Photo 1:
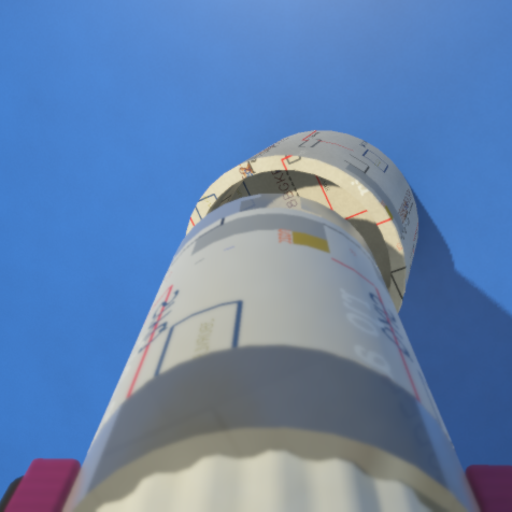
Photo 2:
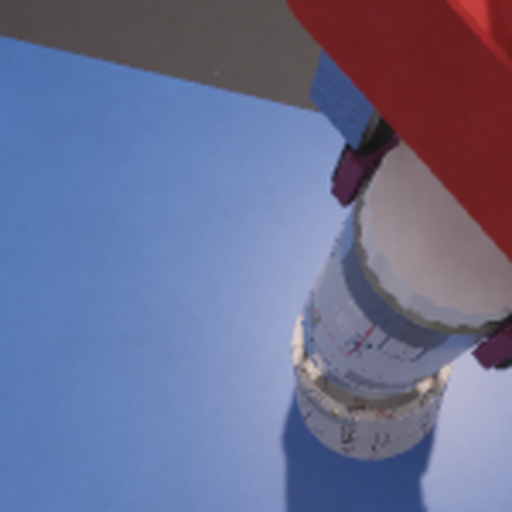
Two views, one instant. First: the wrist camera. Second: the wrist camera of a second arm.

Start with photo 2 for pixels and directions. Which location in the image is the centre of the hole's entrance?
(373, 344)
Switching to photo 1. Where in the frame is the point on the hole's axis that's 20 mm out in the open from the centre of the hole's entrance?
(269, 295)
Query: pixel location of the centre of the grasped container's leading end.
(273, 293)
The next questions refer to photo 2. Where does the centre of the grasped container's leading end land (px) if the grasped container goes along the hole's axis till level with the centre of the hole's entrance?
(370, 346)
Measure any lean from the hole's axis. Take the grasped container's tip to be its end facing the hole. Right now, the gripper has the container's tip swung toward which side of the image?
Left
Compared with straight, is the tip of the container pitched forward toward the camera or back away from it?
The tip is pitched back away from the camera.
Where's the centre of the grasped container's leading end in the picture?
(372, 328)
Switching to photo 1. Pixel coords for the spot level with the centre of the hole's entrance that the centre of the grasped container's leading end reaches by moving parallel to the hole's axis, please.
(289, 272)
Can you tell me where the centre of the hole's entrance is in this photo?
(289, 268)
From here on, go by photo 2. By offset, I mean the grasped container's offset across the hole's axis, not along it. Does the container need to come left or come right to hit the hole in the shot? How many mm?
Right, 0.9 mm
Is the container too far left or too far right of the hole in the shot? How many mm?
Left, 0.9 mm
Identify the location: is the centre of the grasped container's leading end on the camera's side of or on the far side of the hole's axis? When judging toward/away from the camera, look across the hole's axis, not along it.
camera's side
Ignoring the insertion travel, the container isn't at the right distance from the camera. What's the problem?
It's too close to the camera.
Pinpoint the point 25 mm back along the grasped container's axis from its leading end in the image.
(387, 310)
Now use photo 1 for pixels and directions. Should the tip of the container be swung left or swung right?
It should be swung right.
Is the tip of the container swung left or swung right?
It's swung left.
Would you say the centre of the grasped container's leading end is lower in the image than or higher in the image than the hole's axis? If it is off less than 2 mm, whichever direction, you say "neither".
neither
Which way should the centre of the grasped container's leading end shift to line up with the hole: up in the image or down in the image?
up
